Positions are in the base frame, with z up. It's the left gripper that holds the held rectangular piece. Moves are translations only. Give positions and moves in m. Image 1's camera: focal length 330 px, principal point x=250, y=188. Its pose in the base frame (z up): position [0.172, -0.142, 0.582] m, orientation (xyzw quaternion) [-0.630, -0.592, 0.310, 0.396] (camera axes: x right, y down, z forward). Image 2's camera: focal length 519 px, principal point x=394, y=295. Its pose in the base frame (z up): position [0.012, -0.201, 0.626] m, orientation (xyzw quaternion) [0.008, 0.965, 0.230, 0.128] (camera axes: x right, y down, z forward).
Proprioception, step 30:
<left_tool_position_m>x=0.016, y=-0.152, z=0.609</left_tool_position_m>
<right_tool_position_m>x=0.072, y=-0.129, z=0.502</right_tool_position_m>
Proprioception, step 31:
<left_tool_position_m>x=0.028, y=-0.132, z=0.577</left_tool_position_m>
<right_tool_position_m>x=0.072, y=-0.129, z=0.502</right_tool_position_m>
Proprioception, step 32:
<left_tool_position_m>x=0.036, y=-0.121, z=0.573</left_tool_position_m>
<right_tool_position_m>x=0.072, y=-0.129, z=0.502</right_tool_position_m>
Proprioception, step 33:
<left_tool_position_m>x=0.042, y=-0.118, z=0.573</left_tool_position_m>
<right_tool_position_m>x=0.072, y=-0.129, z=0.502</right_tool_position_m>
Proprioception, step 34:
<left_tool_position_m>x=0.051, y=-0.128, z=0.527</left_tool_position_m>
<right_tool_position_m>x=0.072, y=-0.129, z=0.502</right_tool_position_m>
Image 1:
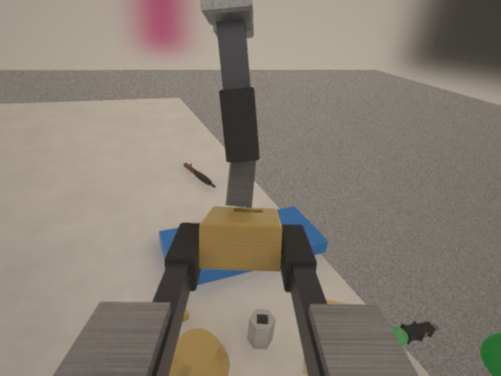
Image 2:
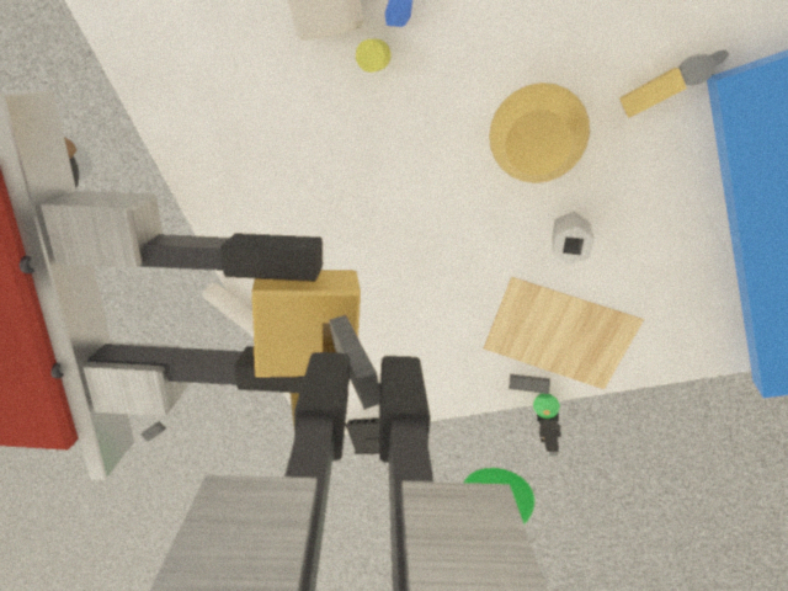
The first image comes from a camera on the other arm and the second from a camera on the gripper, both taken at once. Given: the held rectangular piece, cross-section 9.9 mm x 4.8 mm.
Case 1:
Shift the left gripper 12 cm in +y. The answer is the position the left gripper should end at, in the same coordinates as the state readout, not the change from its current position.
x=0.051, y=-0.008, z=0.527
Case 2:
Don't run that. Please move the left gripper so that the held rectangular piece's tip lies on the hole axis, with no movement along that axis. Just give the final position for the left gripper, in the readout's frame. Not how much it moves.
x=0.053, y=-0.124, z=0.528
